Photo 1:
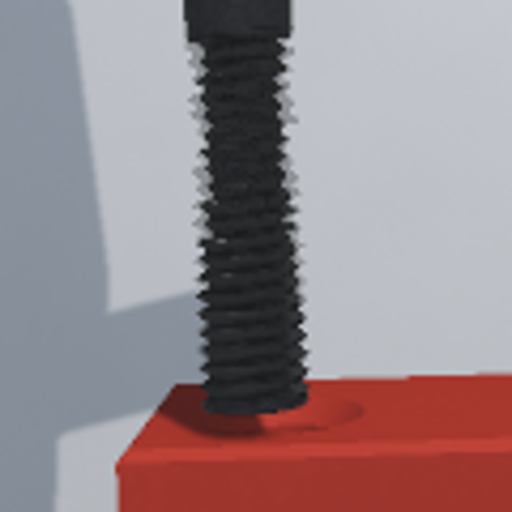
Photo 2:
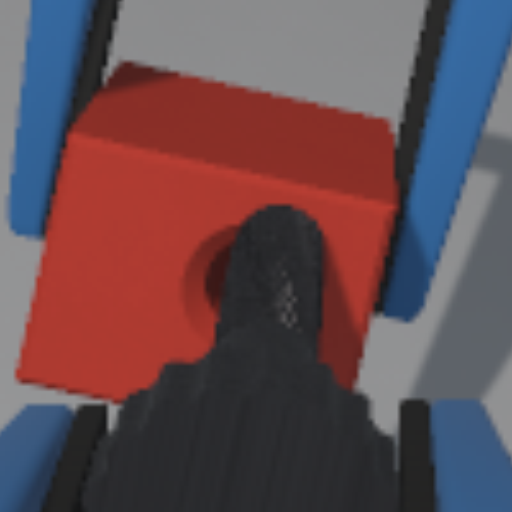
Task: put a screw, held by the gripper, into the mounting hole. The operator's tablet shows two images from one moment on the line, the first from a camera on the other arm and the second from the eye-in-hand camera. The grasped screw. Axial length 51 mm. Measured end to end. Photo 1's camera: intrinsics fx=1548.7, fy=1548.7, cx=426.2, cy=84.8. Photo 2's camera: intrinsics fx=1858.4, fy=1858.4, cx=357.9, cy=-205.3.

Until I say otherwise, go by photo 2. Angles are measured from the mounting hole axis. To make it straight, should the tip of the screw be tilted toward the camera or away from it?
The tip should be tilted 3° away from the camera.
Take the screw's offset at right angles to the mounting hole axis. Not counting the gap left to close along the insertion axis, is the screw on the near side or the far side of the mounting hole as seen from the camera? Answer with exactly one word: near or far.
near
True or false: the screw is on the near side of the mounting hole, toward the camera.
True
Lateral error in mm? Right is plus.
2 mm
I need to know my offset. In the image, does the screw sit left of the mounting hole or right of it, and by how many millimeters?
Right of it, 2 mm
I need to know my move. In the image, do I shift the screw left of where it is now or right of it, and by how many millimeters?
Left of it, 2 mm
